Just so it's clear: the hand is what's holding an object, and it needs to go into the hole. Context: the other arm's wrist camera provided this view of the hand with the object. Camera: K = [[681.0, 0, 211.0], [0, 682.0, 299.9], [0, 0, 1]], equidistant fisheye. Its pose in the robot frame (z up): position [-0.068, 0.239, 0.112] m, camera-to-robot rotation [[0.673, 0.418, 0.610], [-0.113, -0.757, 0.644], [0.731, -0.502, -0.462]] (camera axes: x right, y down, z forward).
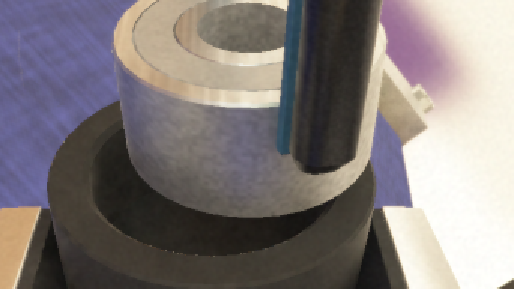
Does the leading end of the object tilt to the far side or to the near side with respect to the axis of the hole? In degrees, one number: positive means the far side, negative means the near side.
3
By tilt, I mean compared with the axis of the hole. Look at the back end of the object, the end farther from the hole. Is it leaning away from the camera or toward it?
Toward it
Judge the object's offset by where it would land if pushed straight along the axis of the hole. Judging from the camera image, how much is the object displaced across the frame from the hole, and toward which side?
4.6 mm toward the right
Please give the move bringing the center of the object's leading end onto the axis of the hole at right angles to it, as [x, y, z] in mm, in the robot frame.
[-3.3, -1.2, -3.5]
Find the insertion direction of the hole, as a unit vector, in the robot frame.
[0.73, -0.01, -0.68]
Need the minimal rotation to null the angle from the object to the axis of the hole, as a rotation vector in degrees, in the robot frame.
[-2, 3, -2]
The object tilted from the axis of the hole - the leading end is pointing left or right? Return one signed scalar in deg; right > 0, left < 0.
2
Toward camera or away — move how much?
1.9 mm toward the camera.
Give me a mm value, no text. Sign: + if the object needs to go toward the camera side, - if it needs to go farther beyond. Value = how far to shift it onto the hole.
1.9
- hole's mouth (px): (211, 164)
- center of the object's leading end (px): (249, 130)
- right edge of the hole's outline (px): (333, 168)
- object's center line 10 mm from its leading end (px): (249, 61)
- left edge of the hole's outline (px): (90, 162)
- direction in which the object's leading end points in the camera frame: [0.04, 0.61, 0.79]
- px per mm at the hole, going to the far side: 4.9
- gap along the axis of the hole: 3.8 mm
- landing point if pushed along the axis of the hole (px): (248, 155)
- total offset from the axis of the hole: 4.9 mm
